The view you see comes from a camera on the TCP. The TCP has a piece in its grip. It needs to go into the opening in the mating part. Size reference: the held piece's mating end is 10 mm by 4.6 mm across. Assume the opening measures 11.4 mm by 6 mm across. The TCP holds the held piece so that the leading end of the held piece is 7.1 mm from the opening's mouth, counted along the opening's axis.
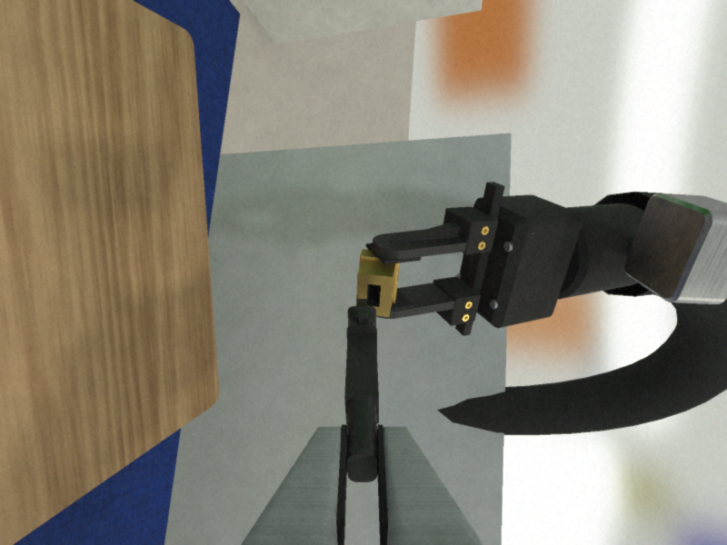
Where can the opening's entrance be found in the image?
x=373, y=295
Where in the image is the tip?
x=362, y=307
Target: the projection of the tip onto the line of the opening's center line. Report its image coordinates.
x=371, y=303
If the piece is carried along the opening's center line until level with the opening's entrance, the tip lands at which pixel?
x=364, y=299
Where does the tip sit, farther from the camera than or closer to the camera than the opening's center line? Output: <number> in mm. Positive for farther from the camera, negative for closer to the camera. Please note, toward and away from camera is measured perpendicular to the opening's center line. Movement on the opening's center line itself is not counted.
3.4
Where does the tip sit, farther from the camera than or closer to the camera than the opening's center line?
Farther
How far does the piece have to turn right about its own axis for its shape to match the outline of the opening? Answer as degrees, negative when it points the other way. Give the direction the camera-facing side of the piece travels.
3.8
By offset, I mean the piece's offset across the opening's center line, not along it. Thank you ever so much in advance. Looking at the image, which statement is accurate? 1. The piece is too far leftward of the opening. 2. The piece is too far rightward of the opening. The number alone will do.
1
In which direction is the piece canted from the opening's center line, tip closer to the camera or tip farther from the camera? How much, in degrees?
Closer, 0.8°
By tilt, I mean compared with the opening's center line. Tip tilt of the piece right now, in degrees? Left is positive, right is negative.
+9.7°
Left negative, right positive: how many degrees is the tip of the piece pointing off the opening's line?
-9.7°
